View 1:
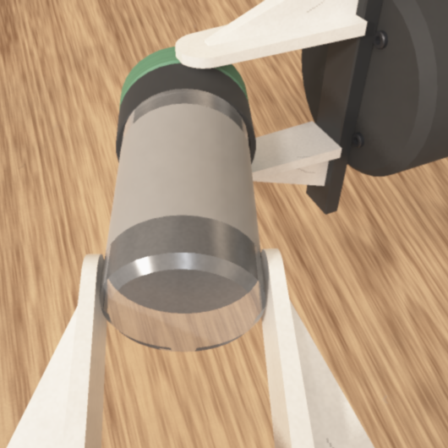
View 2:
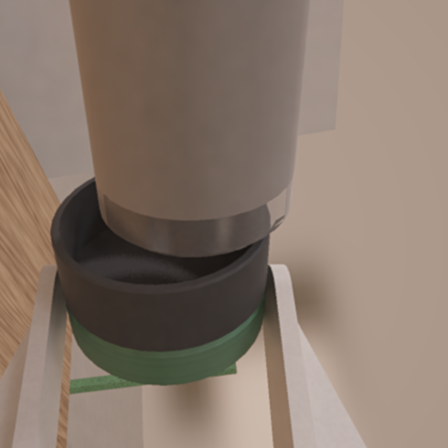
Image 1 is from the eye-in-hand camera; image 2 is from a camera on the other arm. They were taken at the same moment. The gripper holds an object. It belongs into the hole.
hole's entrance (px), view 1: (186,152)
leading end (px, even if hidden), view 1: (185,138)
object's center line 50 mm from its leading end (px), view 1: (182,295)
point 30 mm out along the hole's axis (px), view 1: (189,234)
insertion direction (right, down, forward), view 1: [-0.04, -0.73, 0.68]
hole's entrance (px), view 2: (159,215)
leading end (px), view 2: (194,206)
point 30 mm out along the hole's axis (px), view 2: (146,43)
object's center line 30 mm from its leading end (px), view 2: (189,26)
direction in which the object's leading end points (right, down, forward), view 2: [0.05, 0.79, 0.60]
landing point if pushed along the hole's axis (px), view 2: (194,214)
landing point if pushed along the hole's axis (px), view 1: (185,134)
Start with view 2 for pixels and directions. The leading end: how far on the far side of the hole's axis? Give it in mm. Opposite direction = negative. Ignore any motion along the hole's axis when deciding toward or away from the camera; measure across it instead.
0
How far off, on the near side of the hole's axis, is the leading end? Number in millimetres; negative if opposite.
0
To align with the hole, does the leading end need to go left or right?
left
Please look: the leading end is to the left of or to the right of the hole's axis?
right
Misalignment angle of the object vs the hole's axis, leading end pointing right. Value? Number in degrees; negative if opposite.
0
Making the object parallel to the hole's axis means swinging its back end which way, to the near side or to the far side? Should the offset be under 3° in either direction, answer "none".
none
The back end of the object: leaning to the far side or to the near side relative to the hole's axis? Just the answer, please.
far side
